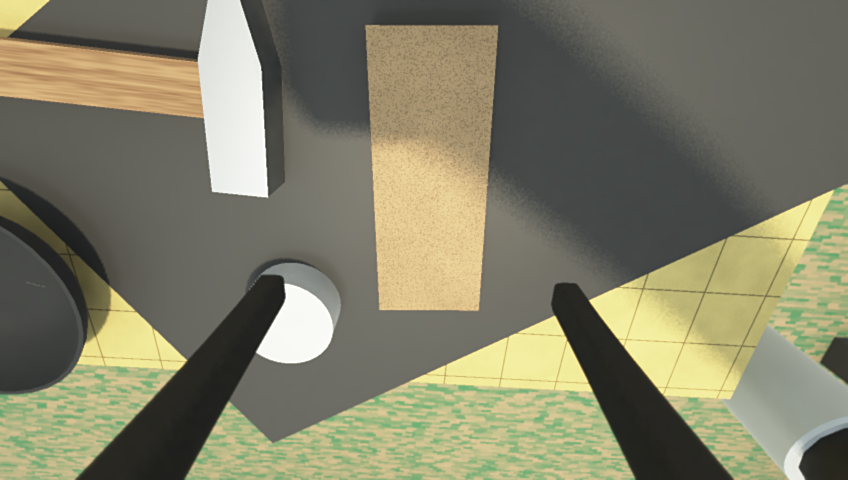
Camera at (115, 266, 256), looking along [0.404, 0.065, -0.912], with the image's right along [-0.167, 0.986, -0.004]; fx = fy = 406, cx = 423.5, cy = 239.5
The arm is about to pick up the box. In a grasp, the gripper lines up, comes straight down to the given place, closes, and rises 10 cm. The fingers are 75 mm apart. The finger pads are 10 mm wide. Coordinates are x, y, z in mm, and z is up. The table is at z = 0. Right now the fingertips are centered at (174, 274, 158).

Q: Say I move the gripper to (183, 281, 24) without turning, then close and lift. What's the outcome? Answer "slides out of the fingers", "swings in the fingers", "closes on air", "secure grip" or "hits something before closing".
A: closes on air
